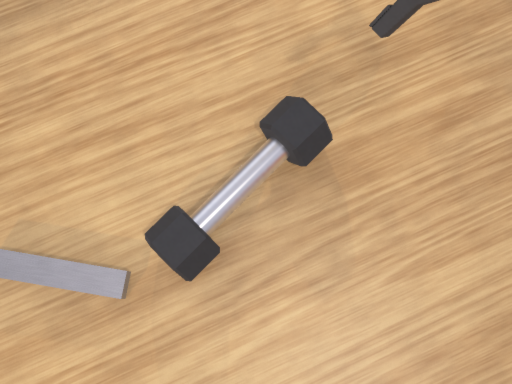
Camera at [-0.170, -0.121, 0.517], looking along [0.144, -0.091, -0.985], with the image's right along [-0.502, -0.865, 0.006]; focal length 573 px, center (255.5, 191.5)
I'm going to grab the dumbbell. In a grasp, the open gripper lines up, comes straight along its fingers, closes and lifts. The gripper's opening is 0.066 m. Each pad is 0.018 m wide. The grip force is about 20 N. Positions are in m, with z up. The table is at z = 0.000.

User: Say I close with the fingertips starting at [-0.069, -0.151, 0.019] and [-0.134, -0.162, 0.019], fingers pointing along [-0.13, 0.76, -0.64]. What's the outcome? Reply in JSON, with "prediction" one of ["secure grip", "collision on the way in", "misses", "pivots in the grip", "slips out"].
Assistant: {"prediction": "secure grip"}

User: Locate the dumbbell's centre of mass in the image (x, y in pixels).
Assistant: [240, 186]
